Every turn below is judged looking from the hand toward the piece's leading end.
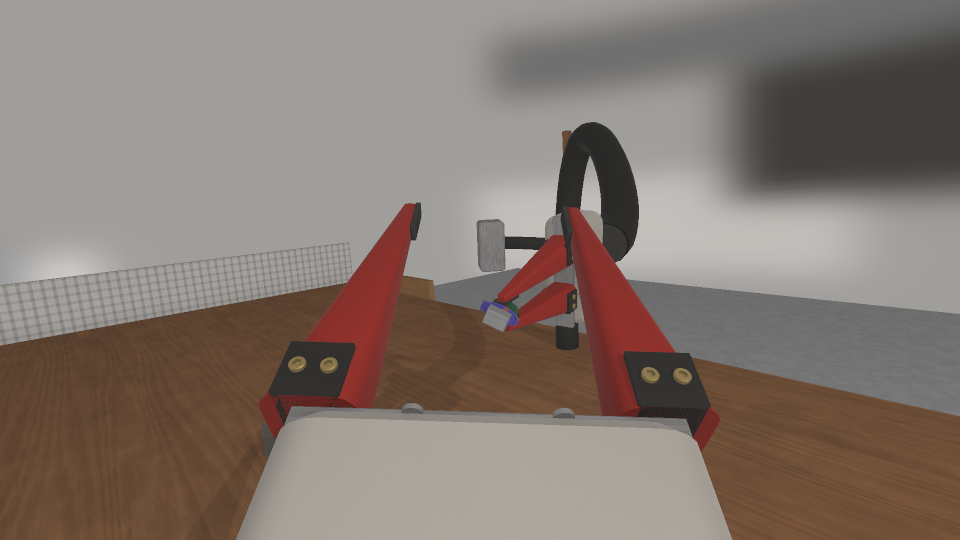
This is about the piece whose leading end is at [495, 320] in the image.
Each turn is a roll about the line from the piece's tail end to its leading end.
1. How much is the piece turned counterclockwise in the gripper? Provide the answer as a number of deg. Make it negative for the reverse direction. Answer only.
25

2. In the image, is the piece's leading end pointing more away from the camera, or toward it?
toward
